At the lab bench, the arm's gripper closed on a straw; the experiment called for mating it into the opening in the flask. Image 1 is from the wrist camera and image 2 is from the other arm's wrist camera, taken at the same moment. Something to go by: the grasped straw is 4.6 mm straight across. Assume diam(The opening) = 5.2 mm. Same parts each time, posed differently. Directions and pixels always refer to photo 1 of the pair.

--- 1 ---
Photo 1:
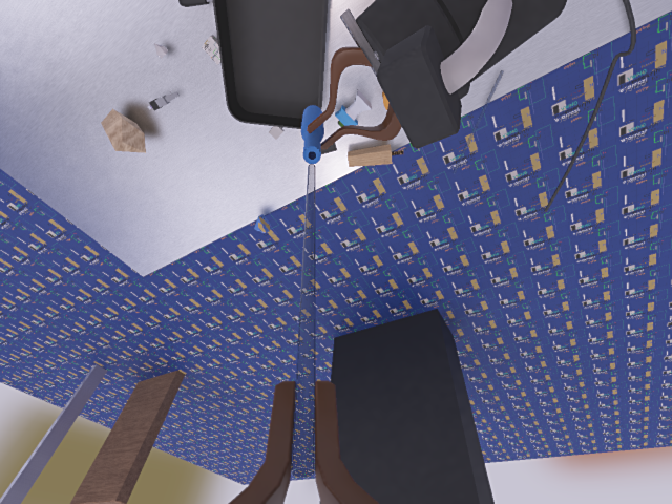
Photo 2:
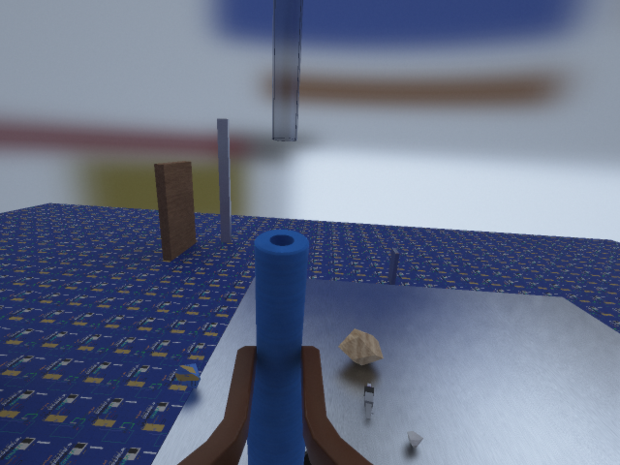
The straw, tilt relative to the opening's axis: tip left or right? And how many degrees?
0 deg

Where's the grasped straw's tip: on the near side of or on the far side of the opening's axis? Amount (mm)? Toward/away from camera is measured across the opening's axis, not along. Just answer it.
0.0 mm

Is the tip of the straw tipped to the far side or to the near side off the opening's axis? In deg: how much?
0 deg
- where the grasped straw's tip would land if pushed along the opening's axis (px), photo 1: (312, 155)

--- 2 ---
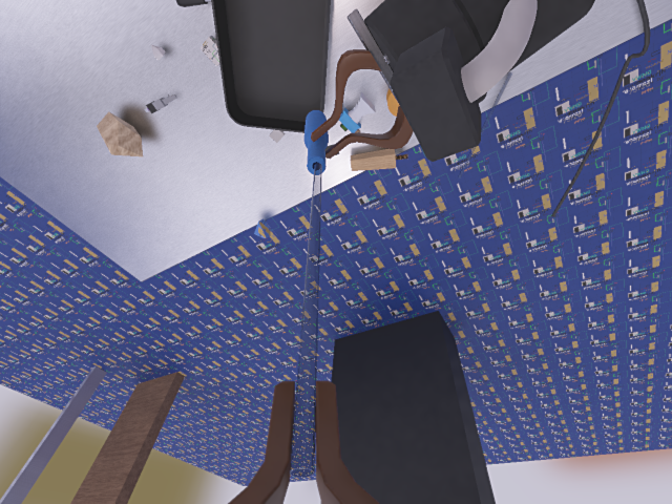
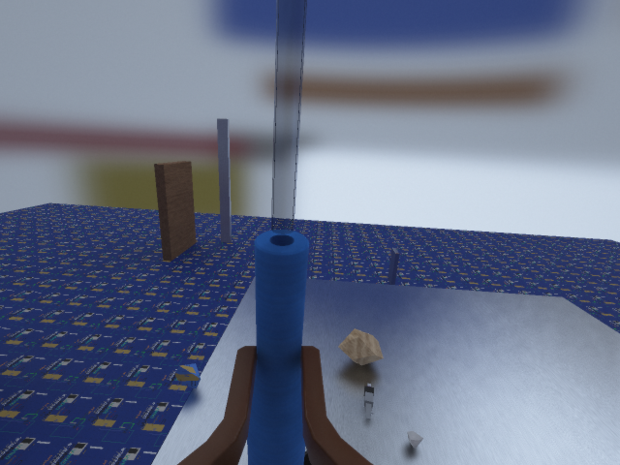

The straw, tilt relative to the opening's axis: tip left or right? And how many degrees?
right, 1 deg

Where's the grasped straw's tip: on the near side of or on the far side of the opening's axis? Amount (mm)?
near side, 0.9 mm

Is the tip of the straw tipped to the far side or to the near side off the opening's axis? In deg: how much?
0 deg
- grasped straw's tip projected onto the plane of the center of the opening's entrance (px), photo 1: (318, 164)

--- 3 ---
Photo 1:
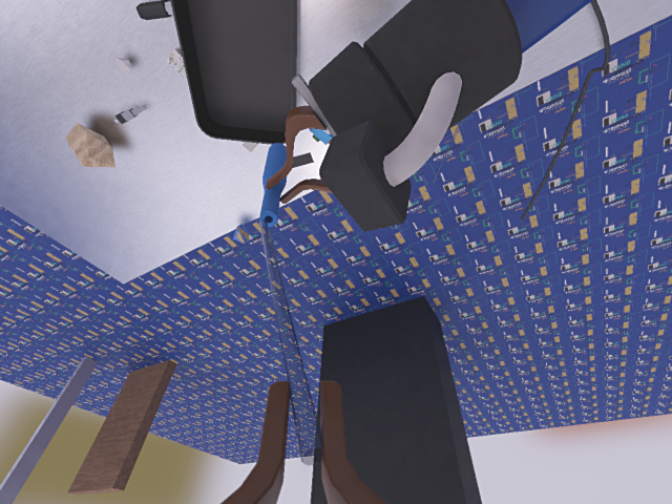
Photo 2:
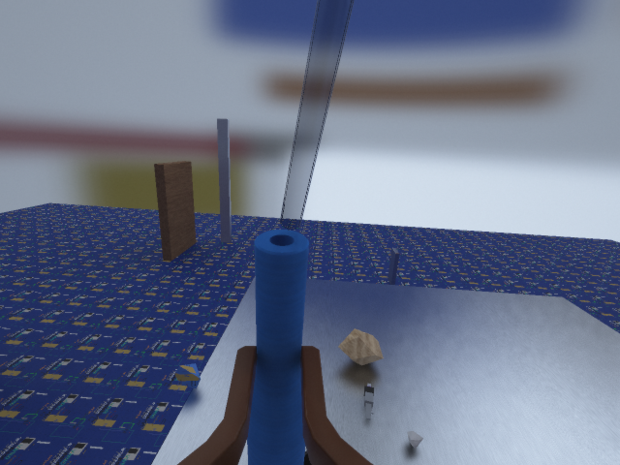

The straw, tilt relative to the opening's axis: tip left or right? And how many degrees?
left, 6 deg

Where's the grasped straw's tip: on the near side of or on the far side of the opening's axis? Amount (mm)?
far side, 1.1 mm

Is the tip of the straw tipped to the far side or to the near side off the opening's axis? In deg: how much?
far side, 19 deg
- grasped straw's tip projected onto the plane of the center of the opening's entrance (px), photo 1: (263, 220)
